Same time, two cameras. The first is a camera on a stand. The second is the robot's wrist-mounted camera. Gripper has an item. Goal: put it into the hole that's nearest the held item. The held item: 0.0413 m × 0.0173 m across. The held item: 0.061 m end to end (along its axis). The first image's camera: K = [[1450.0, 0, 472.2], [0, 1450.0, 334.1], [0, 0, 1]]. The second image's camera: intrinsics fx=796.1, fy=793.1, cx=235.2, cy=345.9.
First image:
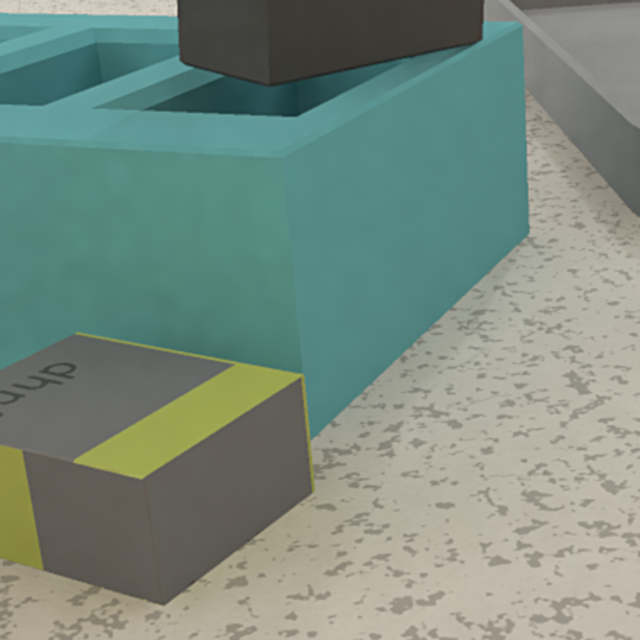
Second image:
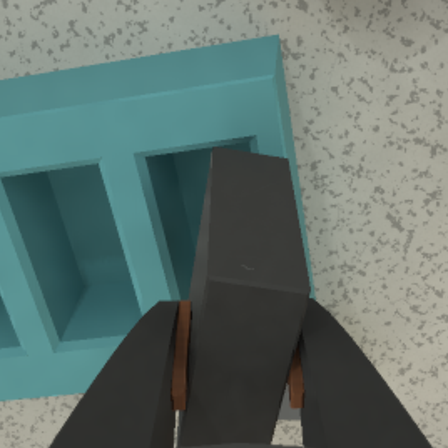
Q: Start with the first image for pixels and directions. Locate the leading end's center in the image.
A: (338, 54)
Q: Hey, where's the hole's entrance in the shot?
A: (290, 68)
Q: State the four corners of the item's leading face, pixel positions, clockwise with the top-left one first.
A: (186, 65), (395, 26), (476, 43), (269, 87)
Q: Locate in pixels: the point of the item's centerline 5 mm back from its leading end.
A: (338, 17)
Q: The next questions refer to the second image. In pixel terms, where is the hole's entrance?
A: (215, 246)
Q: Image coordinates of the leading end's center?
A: (235, 232)
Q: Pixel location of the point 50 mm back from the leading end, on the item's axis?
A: (237, 349)
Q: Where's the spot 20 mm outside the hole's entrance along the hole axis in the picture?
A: (207, 287)
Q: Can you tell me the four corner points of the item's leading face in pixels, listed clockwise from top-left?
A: (215, 148), (285, 159), (253, 307), (190, 298)
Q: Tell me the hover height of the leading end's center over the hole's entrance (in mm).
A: 1.4 mm
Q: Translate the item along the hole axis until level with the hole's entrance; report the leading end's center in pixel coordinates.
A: (235, 230)
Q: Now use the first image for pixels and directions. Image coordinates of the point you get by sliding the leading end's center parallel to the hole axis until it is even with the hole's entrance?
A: (339, 64)
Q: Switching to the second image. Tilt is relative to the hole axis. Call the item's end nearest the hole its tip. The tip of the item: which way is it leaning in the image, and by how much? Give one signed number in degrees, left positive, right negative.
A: 4°
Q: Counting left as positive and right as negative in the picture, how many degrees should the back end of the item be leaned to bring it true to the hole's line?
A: 4°
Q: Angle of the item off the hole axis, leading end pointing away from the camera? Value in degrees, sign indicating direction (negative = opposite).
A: 2
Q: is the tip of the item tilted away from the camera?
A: yes
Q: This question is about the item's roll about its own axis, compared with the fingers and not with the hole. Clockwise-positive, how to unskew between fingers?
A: -11°
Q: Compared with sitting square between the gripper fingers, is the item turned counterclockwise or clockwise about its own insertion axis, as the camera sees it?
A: Clockwise
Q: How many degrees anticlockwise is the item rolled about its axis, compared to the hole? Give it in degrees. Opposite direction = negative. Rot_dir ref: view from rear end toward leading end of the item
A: -20
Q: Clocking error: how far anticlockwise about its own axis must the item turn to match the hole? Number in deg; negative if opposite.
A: 20
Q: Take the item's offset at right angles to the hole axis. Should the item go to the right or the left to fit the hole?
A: It should go to the left.
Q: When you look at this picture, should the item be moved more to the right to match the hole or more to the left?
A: left
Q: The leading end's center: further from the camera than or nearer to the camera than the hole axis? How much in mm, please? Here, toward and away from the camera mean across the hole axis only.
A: Nearer, 5.3 mm
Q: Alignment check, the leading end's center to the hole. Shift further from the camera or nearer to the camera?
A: Further
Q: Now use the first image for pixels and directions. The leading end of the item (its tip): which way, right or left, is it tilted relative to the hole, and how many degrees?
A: Left, 4°
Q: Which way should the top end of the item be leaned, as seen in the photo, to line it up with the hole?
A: Left
